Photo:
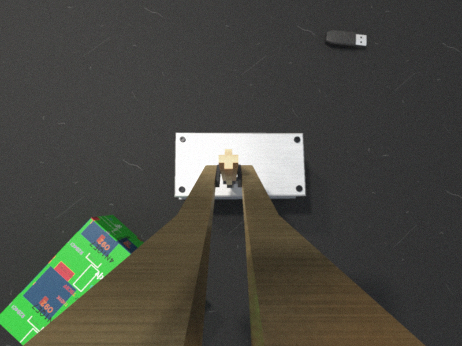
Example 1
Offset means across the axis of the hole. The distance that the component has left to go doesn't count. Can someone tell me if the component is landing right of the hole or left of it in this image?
It's landing left of it.

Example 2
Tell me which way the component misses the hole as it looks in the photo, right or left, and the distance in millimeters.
Left, 1 millimeter

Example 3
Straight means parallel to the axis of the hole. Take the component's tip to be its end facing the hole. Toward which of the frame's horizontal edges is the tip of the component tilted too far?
Toward the bottom edge

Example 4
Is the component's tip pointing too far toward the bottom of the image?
Yes

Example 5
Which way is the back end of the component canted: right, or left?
It's canted left.
